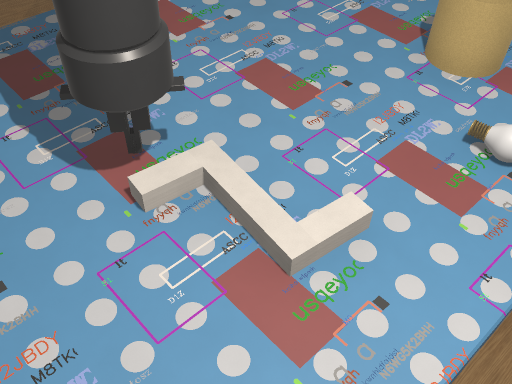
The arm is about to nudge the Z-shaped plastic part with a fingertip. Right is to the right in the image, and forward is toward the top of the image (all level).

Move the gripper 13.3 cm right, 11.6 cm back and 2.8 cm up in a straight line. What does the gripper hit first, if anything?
The Z-shaped plastic part
